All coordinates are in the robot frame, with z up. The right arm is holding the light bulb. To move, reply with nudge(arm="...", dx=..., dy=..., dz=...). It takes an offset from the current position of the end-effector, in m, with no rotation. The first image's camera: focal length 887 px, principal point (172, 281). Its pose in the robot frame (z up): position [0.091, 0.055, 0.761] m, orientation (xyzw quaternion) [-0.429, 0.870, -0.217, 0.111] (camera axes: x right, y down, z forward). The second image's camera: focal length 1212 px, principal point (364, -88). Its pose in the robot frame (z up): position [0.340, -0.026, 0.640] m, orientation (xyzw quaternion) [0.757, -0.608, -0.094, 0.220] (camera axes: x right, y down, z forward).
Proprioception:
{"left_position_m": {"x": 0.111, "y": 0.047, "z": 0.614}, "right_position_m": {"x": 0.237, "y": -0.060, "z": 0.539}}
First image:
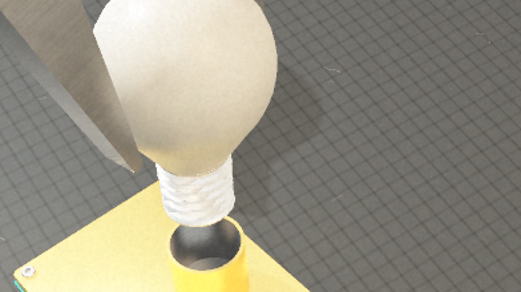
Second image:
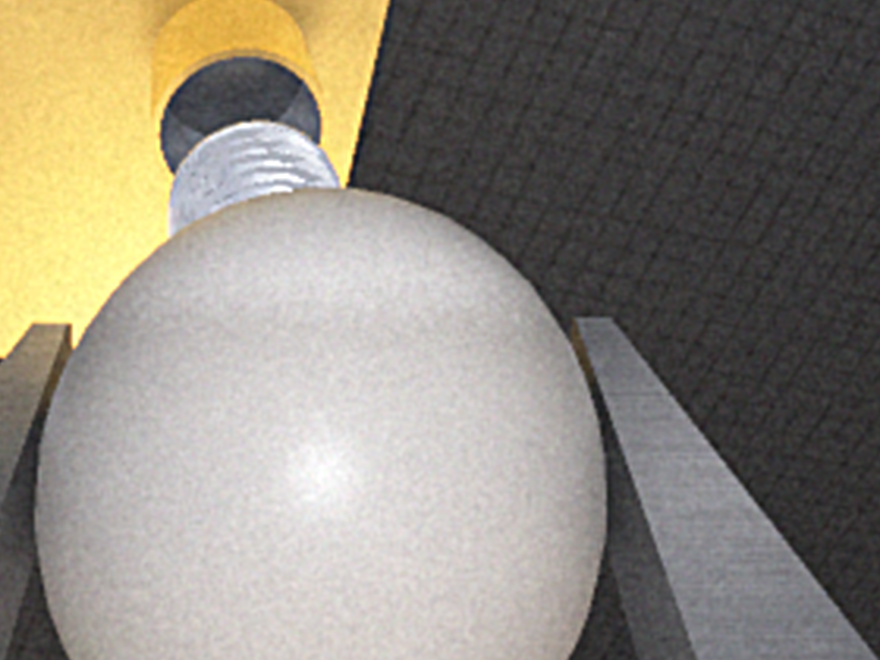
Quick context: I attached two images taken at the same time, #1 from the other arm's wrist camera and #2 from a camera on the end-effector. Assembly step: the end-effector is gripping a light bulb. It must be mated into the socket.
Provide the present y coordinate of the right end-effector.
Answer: -0.060
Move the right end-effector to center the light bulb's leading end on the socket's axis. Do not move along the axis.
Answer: nudge(arm="right", dx=0.000, dy=0.000, dz=0.000)
